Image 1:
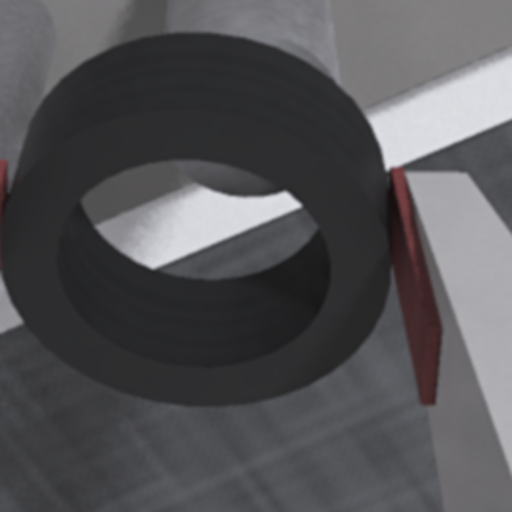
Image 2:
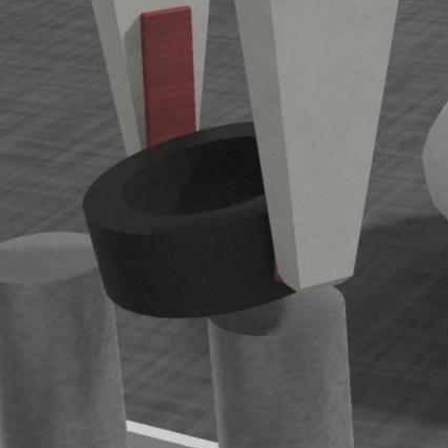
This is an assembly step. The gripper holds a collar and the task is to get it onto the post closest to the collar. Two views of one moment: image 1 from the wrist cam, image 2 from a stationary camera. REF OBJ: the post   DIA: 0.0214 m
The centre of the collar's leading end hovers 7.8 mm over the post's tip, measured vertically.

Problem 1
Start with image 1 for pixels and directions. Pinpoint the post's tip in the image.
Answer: [250, 118]

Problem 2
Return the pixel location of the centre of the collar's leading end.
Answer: [202, 183]

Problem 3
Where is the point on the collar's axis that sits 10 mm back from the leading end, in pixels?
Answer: [195, 243]

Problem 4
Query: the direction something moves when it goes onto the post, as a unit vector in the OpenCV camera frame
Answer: [0.03, -0.43, 0.90]

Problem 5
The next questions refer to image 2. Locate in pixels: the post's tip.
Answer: [275, 305]

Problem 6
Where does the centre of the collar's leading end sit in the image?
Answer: [232, 255]

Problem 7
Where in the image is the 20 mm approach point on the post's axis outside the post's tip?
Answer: [266, 185]

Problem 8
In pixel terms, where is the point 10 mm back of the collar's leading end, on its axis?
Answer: [218, 197]

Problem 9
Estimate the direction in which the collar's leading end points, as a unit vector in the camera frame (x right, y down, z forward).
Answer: [0.19, 0.91, 0.36]

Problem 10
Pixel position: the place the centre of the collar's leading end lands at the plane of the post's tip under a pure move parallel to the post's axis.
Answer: [236, 301]

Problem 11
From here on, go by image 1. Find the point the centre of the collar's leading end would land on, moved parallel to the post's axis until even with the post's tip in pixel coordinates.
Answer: [203, 148]

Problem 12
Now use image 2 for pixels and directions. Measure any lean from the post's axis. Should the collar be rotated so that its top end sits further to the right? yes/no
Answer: yes

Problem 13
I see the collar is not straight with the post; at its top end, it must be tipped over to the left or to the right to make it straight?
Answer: It must be tipped to the right.

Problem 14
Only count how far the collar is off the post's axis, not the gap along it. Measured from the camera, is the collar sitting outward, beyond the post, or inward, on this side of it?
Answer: Outward

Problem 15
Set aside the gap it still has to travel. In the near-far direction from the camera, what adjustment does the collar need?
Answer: Move it nearer the camera.

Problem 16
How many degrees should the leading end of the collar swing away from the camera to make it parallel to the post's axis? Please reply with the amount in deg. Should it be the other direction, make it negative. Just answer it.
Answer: -1

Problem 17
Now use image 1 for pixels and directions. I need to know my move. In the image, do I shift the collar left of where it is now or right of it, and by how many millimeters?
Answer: Right of it, 5 mm

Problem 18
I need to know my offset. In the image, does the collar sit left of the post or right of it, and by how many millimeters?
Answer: Left of it, 5 mm

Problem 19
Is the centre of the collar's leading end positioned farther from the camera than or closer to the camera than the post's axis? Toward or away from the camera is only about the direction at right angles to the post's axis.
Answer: Farther

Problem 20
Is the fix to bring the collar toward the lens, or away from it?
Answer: Toward the lens, 4 mm.
